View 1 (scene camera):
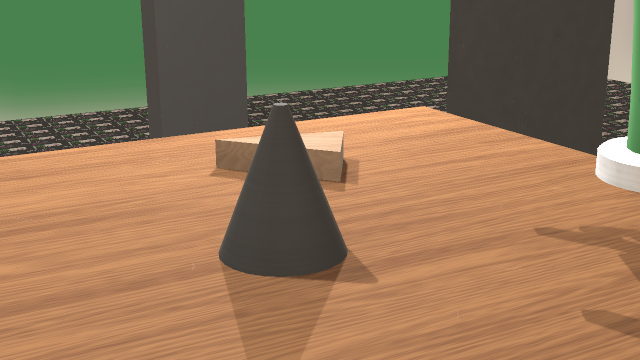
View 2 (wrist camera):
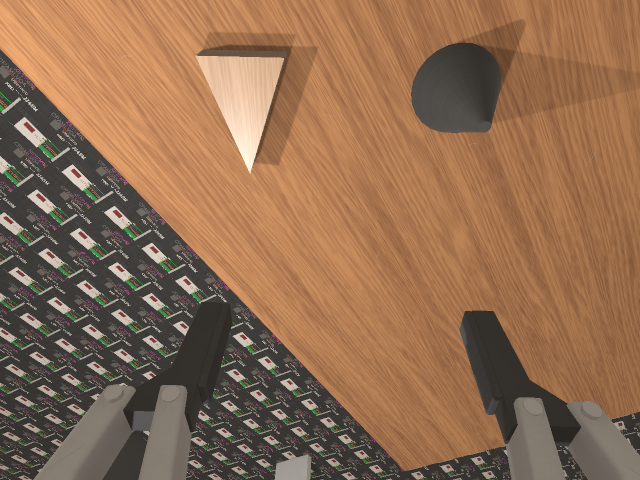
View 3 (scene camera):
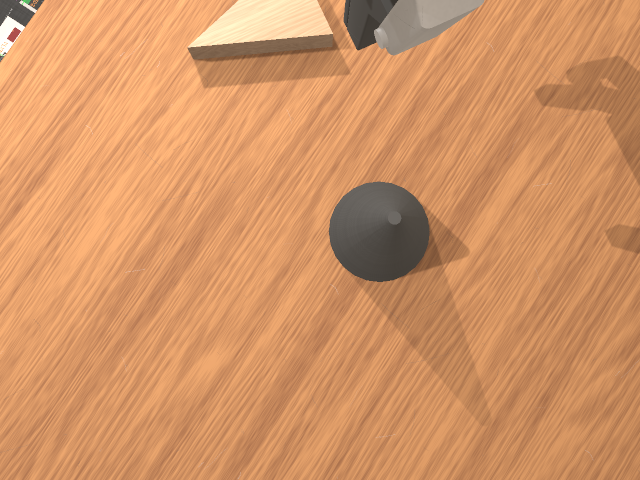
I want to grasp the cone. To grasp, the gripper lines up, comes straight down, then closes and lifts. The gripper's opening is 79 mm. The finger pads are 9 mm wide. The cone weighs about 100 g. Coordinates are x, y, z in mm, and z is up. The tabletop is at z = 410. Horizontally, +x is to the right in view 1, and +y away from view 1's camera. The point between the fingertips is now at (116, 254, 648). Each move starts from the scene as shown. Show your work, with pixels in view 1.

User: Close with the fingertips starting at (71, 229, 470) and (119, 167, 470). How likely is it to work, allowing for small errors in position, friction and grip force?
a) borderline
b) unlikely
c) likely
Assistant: Open fingertips: (200, 115) and (276, 140)
Their height above the table: 60 mm
Way in: a finger hits the cone at (274, 103).
Answer: b

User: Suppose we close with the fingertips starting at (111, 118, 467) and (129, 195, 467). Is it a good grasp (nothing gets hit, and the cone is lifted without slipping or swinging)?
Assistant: Open fingertips: (254, 173) and (297, 134)
Their height above the table: 57 mm
Way in: clear.
The fingers overlap it by 23 mm from their tips.
Width at the pads: 24 mm
Once gripped, the pads press on it about 20° from head-on.
Weight: about 100 g
Center of mass: (282, 211), 1 mm horizontally from the middle of where it's gripped
The pads can hold that.
Answer: Yes

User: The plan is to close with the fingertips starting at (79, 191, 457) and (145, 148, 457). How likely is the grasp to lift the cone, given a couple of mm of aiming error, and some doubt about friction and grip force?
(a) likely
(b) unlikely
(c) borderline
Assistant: Open fingertips: (207, 153) and (327, 174)
Their height above the table: 47 mm
Way in: clear.
The fingers overlap it by 33 mm from their tips.
Width at the pads: 31 mm
Once gripped, the pads press on it about 20° from head-on.
Weight: about 100 g
Center of mass: (282, 211), 1 mm horizontally from the middle of where it's gripped
The pads can hold that.
Answer: a

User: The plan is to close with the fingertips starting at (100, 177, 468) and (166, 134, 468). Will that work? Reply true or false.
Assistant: Open fingertips: (241, 139) and (370, 160)
Their height above the table: 58 mm
Way in: clear.
The fingers overlap it by 22 mm from their tips.
Width at the pads: 23 mm
Once gripped, the pads press on it about 20° from head-on.
Weight: about 100 g
Center of mass: (282, 211), 1 mm horizontally from the middle of where it's gripped
The pads can hold that.
Answer: true
